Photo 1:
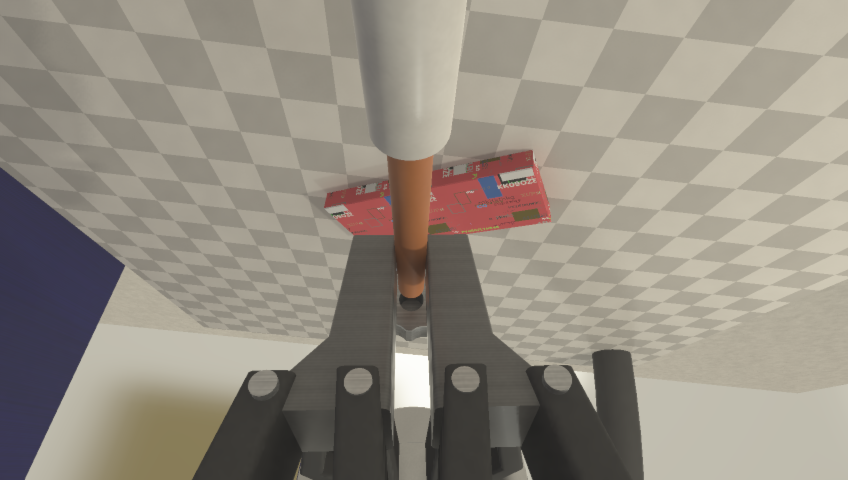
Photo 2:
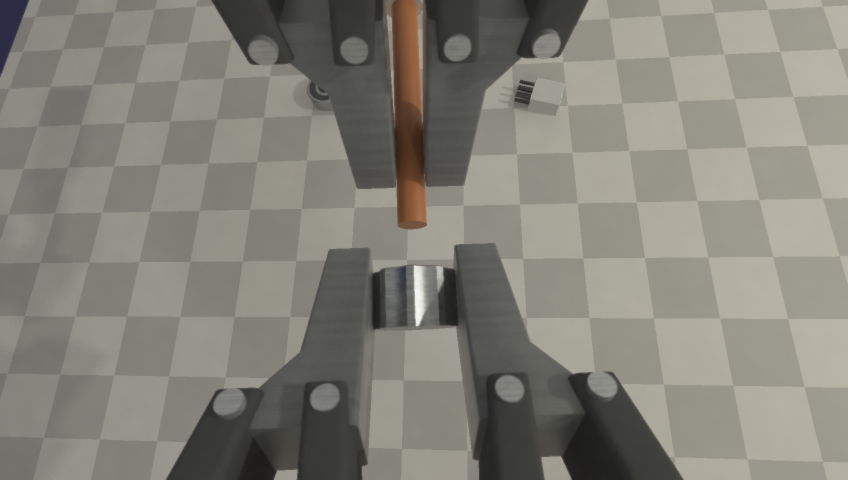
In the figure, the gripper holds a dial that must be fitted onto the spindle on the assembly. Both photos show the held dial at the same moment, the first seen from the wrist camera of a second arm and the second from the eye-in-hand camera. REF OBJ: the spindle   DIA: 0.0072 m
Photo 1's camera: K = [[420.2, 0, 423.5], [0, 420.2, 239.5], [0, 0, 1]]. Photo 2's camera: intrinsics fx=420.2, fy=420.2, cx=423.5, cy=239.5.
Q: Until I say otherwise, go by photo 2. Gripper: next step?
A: It's lined up and straight, so slide it straight on.
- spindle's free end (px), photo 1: [411, 285]
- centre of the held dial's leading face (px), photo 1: [411, 299]
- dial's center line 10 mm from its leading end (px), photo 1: [411, 308]
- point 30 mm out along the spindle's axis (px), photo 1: [411, 315]
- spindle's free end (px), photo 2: [412, 225]
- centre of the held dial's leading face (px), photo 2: [414, 272]
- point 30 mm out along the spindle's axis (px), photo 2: [416, 351]
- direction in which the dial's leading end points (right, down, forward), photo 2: [-0.04, -0.97, 0.25]
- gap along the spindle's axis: 11.8 mm
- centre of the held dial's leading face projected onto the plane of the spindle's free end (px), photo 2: [412, 225]
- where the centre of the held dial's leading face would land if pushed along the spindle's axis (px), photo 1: [411, 286]
